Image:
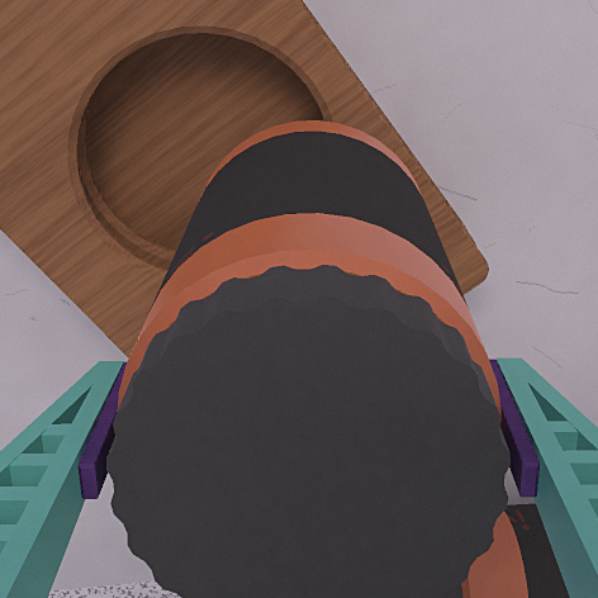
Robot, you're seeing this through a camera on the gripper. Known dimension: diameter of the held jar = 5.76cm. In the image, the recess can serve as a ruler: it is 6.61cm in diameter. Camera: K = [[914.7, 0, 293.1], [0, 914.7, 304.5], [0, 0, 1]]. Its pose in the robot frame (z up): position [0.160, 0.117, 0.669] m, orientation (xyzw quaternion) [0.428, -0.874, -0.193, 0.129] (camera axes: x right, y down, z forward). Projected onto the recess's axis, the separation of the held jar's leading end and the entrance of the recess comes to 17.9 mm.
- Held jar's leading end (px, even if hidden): (311, 234)
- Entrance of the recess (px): (204, 164)
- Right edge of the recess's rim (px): (331, 156)
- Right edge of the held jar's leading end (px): (418, 229)
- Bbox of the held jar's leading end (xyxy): [204, 127, 418, 332]
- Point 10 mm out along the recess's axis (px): (203, 177)
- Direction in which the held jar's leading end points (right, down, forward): [0.02, -0.37, 0.93]
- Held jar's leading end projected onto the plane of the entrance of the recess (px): (306, 209)
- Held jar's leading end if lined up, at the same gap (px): (202, 187)

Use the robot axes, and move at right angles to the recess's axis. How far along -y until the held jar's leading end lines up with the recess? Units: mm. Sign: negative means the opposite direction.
-13.4

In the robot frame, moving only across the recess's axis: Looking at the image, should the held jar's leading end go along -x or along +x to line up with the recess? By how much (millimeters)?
+x, 26.1 mm

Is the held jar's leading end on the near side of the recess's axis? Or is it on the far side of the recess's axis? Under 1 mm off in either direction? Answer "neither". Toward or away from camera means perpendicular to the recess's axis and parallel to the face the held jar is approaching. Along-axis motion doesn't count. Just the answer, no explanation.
Far side

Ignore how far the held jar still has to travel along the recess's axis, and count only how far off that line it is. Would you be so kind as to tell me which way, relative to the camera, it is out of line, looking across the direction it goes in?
Away from the camera

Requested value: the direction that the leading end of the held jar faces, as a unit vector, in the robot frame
[-0.12, -0.02, -0.99]

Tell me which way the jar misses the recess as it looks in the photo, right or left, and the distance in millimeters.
Right, 25.8 millimeters

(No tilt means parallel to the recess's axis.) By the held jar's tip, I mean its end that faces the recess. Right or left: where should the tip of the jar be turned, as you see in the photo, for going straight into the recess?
left

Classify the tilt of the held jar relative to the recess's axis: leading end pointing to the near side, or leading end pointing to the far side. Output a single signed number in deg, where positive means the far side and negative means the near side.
5.0

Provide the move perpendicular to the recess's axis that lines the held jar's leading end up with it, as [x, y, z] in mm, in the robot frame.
[26.1, 13.4, 0.0]

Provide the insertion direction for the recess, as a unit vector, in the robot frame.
[0.00, 0.00, -1.00]
